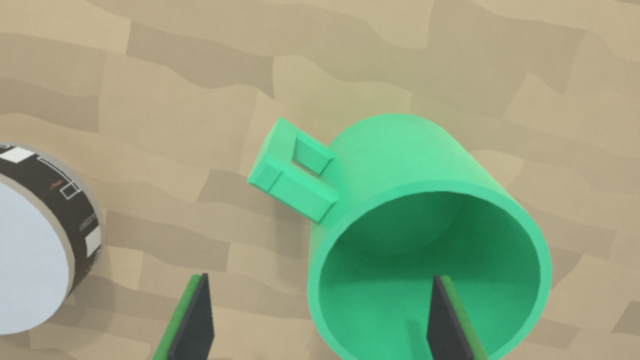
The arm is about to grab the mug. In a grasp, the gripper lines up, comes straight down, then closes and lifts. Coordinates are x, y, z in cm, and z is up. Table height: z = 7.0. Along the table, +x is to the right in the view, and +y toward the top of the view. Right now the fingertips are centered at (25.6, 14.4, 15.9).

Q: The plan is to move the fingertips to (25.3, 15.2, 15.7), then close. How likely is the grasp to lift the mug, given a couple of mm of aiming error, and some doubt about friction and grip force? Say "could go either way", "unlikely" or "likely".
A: unlikely

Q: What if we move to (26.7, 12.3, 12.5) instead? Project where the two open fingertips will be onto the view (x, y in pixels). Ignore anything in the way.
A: (264, 294) and (431, 295)

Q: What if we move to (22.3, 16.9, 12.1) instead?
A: (139, 180) and (320, 181)

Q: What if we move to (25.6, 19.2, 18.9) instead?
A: (155, 205) and (485, 207)

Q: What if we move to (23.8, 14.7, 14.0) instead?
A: (171, 261) and (363, 263)
